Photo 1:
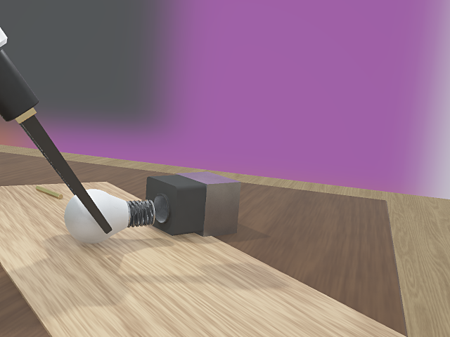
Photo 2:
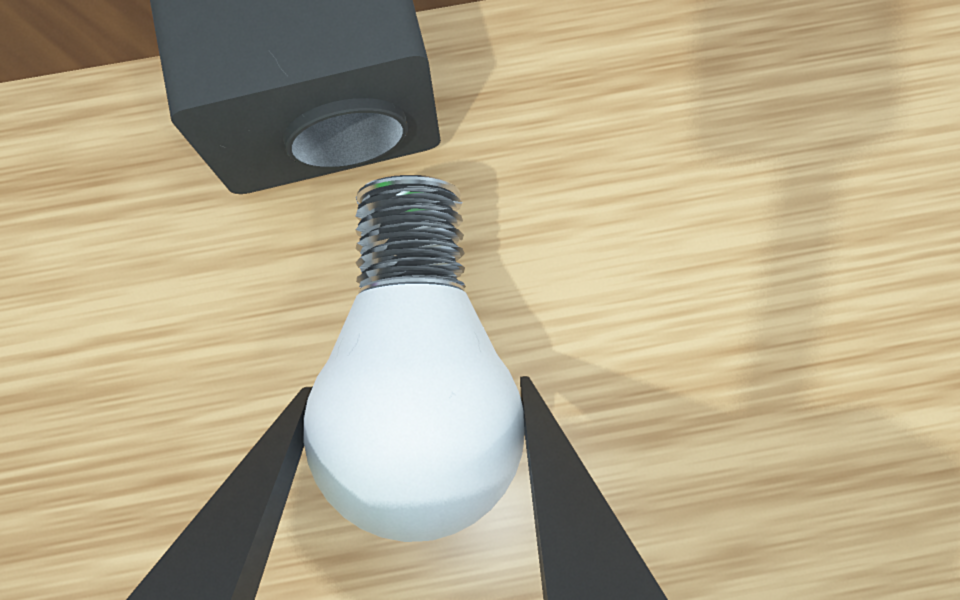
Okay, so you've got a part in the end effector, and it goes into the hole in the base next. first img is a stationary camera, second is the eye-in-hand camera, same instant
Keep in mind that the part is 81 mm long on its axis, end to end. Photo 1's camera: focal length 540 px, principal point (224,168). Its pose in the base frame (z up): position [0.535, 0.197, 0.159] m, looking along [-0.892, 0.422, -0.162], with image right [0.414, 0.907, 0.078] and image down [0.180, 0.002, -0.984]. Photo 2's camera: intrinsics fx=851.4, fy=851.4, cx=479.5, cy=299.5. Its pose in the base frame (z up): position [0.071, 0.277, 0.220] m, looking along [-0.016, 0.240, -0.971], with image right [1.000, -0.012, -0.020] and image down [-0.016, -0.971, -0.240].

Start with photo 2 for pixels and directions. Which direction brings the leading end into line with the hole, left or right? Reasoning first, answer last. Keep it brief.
Leading end at (408,192), hole at (347,141)
Gap along the axis ≈ 17.1 mm
Pushed straight in, it lands at (393,129)
Its miss has a component of 46.7 px right
Scale that way ≈ 4.08 px/mm
Offset = 46.7 / 4.08 = 11.4 mm
=> Left
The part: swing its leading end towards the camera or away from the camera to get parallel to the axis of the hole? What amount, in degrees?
Away, 1 degree
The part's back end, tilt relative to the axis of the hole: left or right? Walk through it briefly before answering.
Leading end at (408,192)
50 mm back along its center line: (414,399)
If it were straight, that would be at (457,393)
The difference has a component of 43.6 px left
At about 4.4 px/mm, that's 43.6 / 4.4 = 9.9 mm
Its back end leans asin(9.9 / 50) = 11° that way, so its leading end points right
=> Left
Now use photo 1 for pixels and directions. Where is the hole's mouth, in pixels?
(160,208)
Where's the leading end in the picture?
(151,212)
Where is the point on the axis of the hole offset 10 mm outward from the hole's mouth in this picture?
(151,209)
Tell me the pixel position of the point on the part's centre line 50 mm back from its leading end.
(99,215)
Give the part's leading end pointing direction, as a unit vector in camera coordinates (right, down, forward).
[0.89, -0.02, 0.45]
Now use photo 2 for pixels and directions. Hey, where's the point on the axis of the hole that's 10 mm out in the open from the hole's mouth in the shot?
(356,178)
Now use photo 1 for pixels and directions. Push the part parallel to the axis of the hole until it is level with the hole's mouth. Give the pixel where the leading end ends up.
(166,211)
